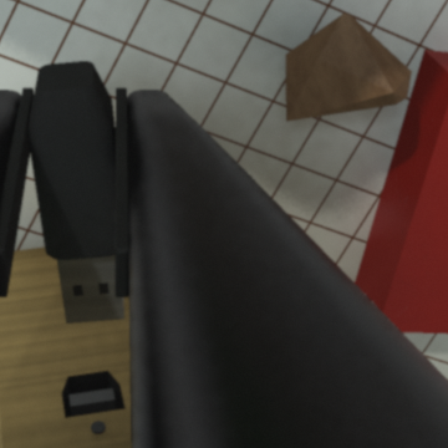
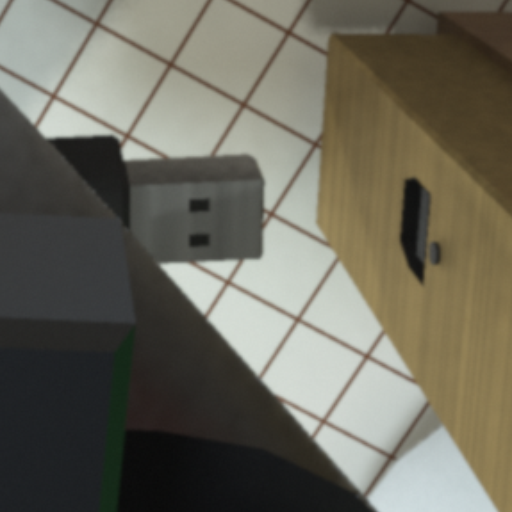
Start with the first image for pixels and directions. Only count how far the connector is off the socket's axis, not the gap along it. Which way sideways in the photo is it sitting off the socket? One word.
right

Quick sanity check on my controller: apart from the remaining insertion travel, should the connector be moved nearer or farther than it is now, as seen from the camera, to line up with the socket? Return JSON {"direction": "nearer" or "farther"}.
{"direction": "nearer"}

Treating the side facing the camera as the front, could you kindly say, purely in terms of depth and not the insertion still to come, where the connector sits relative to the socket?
Behind it

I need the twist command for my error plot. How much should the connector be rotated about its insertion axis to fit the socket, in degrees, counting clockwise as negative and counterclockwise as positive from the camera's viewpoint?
9.3°

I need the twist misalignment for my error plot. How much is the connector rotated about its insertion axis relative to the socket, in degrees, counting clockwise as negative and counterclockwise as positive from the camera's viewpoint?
-9.3°

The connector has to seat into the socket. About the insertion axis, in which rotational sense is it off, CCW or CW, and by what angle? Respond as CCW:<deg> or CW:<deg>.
CW:9.3

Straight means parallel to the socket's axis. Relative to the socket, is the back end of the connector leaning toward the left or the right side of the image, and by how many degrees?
Toward the left side, 3.5 degrees

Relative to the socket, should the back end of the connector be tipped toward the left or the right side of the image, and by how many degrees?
Toward the right side, 3.5 degrees

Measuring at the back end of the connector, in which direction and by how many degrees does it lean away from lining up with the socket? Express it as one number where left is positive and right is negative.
+3.5°
